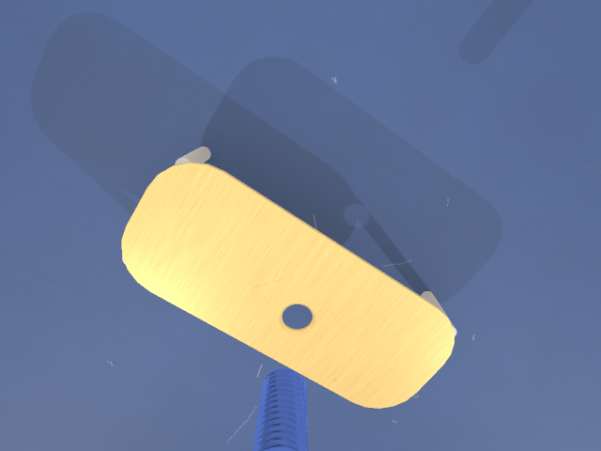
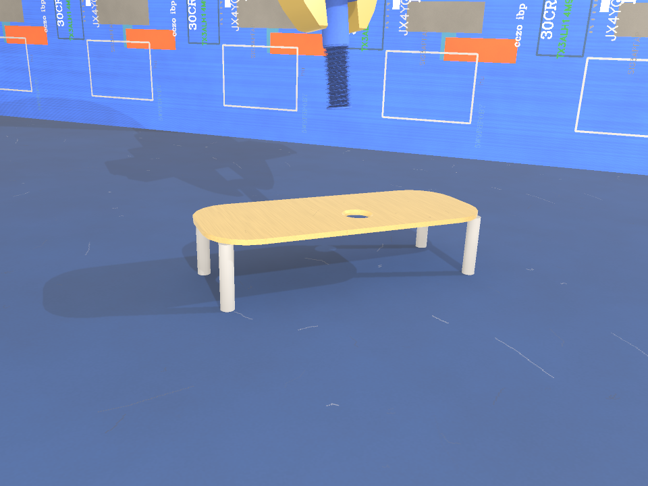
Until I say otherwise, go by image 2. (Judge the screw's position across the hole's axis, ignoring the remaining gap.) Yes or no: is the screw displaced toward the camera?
No
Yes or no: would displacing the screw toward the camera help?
Yes
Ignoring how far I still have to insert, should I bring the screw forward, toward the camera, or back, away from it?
I should bring it forward.
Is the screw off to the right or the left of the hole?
It's off to the left.
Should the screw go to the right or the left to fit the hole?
It should go to the right.
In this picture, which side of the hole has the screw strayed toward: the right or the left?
It has strayed toward the left.
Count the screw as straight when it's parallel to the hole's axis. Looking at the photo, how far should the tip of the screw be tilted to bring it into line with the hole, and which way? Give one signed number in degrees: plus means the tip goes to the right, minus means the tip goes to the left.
-5°
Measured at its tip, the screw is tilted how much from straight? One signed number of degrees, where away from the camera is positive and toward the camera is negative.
-3°
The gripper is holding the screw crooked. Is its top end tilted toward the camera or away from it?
away
